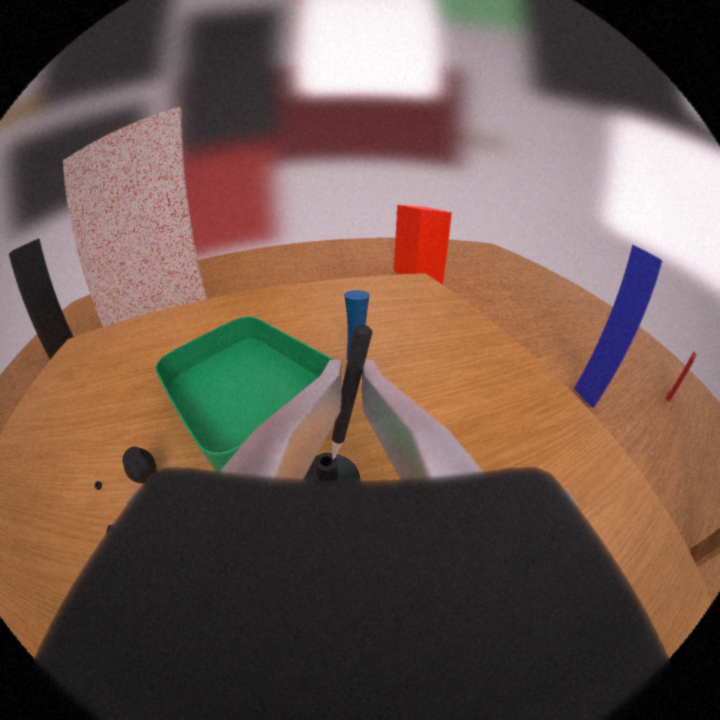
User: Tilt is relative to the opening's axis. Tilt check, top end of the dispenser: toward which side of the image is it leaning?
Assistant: Right
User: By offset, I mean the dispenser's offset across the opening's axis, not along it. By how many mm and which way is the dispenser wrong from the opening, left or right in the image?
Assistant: 5.2 mm right
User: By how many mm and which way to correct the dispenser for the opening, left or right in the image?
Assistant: 5.2 mm left
